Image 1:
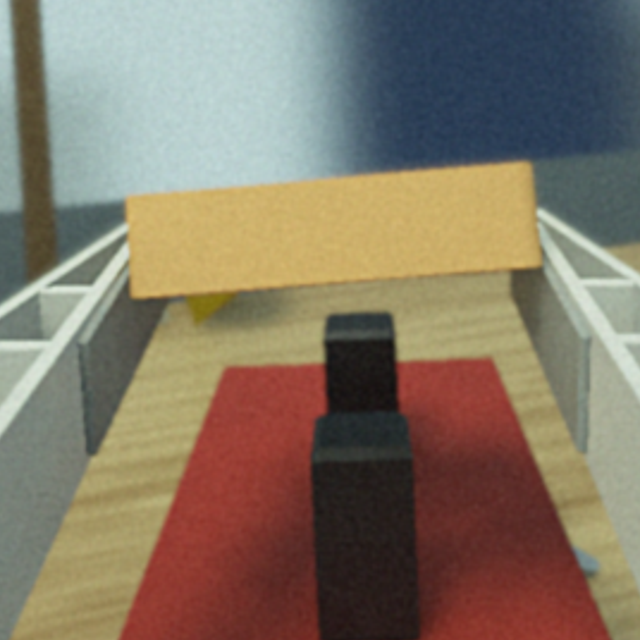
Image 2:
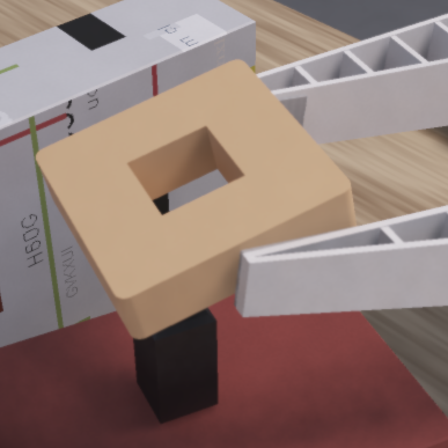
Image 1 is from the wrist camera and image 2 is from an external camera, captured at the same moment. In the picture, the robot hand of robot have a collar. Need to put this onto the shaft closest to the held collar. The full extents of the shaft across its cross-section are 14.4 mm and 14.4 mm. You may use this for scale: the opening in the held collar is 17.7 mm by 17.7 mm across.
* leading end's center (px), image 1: (341, 274)
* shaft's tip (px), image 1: (360, 429)
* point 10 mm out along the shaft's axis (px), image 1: (357, 362)
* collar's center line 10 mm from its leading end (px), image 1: (335, 202)
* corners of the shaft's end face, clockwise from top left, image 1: (322, 414), (398, 411), (402, 445), (319, 448)
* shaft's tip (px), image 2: (172, 305)
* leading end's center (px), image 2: (197, 212)
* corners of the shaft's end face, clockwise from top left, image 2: (137, 296), (186, 281), (208, 314), (158, 330)
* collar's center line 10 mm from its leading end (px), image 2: (186, 176)
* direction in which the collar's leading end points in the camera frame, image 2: [0.21, 0.64, 0.74]
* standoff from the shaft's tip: 2.46 cm
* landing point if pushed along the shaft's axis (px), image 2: (200, 302)
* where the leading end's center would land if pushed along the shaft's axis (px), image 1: (348, 446)
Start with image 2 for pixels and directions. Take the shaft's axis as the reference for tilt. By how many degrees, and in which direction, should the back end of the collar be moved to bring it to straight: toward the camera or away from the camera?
6.9°, away from the camera
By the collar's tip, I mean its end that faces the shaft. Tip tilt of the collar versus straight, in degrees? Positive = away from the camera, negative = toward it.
+6.9°
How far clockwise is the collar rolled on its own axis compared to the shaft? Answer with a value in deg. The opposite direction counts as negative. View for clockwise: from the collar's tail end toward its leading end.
0.0
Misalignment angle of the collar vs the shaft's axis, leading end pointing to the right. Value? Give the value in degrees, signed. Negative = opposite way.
10.5
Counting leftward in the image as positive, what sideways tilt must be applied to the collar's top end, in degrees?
-10.5°
